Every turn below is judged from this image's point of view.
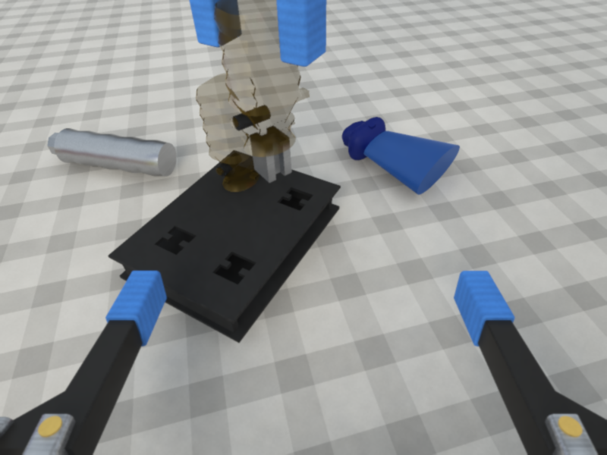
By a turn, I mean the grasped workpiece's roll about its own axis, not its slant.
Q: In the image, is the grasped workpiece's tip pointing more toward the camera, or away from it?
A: away
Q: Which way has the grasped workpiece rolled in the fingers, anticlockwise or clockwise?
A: clockwise
